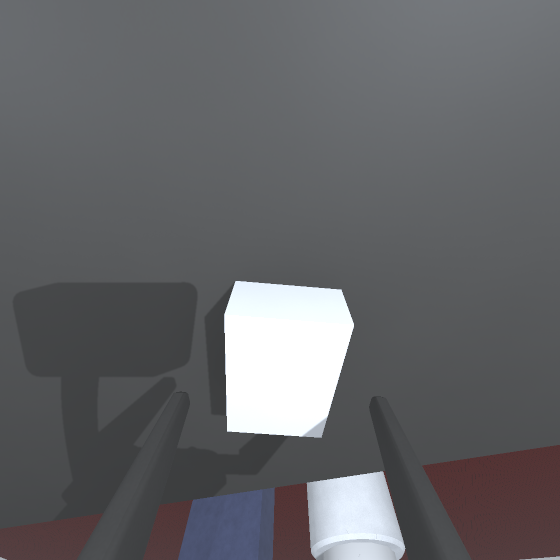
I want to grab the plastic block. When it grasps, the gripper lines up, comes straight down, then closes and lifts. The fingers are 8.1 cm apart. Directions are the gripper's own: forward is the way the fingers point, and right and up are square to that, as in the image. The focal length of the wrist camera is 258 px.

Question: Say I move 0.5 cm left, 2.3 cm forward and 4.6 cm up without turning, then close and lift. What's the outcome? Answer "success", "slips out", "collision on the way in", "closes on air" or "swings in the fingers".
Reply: slips out
